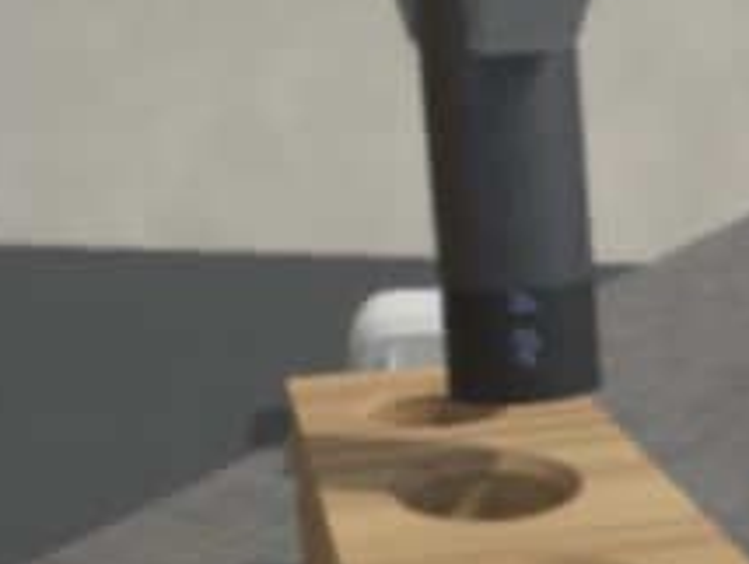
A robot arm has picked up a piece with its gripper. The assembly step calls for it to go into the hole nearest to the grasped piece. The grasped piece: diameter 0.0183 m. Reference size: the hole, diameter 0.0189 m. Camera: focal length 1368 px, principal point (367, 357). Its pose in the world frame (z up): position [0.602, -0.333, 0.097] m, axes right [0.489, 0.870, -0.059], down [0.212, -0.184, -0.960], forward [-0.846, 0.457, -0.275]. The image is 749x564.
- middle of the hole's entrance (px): (485, 483)
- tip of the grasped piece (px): (524, 393)
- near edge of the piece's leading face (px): (526, 407)
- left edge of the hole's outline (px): (405, 485)
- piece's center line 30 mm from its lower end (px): (504, 138)
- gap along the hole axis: 9.7 mm
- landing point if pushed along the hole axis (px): (527, 470)
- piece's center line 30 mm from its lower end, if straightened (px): (517, 139)

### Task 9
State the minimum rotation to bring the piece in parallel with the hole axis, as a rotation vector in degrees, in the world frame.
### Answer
[2, 8, 0]

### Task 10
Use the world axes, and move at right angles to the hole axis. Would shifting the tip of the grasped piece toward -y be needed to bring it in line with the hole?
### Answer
yes

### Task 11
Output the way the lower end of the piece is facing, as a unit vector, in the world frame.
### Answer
[0.14, -0.03, -0.99]

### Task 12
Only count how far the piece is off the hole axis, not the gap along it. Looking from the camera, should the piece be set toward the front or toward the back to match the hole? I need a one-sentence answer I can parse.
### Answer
It should be set toward the front.

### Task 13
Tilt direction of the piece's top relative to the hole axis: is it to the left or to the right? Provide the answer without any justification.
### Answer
left

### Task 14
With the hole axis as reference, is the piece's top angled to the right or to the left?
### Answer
left

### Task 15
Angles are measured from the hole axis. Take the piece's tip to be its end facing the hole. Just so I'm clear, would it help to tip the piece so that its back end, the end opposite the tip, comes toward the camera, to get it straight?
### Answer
Yes

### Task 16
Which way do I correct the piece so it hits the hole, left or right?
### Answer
left

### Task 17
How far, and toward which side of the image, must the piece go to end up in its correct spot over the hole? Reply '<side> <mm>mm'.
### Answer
left 5.0mm
